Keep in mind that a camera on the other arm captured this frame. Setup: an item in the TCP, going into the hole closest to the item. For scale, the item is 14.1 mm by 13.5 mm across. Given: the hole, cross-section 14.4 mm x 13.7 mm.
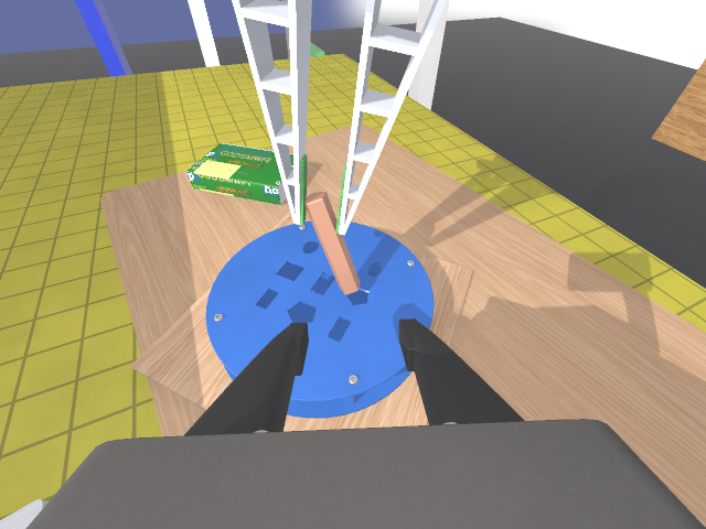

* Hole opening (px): (358, 296)
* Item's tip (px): (350, 287)
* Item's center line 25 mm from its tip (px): (338, 258)
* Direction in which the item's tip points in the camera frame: [0.28, 0.78, 0.57]
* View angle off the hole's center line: 38 degrees
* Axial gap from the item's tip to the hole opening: 5.9 mm
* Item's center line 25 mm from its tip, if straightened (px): (350, 261)
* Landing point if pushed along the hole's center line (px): (350, 293)

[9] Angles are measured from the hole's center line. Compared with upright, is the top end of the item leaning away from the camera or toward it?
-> away

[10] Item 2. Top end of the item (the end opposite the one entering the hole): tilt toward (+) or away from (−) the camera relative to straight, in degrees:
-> -10°

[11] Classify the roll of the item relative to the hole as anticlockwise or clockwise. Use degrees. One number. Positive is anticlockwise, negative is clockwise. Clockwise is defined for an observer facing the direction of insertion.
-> 0

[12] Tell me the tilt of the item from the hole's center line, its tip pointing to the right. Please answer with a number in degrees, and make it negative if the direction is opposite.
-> 17

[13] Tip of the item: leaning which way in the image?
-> Right

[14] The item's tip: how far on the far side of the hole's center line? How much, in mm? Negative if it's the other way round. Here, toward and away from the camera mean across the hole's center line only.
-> 2.3

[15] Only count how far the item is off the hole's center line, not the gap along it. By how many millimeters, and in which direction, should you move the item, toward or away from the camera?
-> 2.3 mm toward the camera
